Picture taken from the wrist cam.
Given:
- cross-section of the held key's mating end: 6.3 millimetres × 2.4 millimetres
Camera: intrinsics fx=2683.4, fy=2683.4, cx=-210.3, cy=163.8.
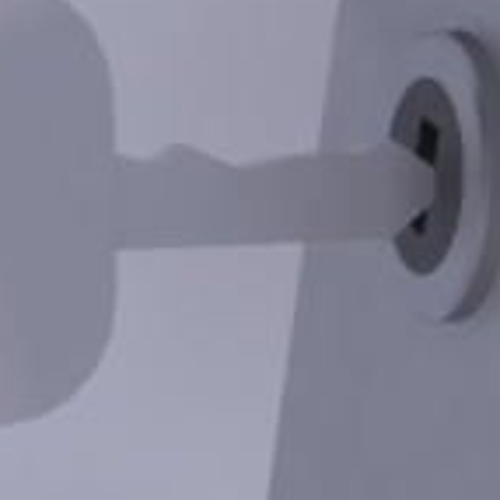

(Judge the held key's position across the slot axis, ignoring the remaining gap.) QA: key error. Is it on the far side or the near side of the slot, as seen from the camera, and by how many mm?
Near side, 1 mm
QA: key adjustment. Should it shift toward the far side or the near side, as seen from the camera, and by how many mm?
Far side, 1 mm
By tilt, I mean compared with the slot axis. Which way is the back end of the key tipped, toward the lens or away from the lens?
Toward the lens
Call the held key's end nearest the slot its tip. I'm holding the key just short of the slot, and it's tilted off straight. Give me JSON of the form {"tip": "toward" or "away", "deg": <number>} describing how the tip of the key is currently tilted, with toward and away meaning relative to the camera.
{"tip": "away", "deg": 5}
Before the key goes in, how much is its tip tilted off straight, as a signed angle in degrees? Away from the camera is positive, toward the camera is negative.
+5°
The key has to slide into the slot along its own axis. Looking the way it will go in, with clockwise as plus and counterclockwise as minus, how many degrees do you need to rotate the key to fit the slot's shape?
+16°
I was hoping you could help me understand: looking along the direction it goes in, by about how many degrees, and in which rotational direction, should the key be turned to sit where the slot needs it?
16° clockwise
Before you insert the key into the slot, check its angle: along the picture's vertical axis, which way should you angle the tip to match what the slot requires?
Down
